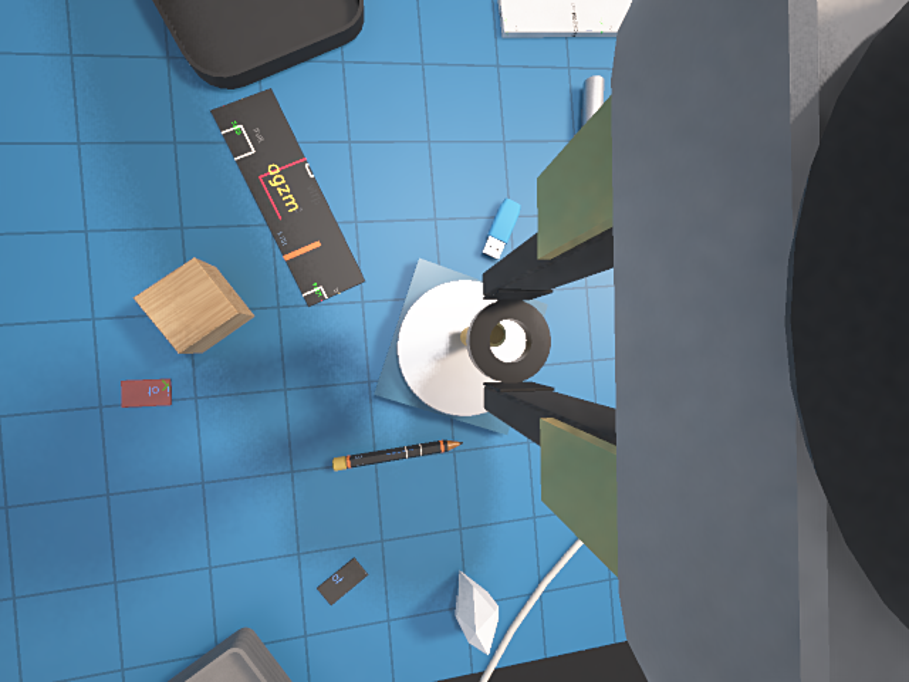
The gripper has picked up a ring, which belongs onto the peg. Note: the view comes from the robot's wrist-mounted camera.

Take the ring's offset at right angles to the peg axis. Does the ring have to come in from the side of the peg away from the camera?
Yes
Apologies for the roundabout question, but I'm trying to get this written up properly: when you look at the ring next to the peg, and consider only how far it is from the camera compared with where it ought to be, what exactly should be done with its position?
Move it closer to the camera
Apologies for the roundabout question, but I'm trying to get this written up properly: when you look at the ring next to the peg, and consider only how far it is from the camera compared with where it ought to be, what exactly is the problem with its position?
It's too far from the camera
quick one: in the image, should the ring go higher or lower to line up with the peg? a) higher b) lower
a
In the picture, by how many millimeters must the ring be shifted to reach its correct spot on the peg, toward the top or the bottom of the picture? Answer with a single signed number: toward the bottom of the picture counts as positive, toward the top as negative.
-3.7 mm
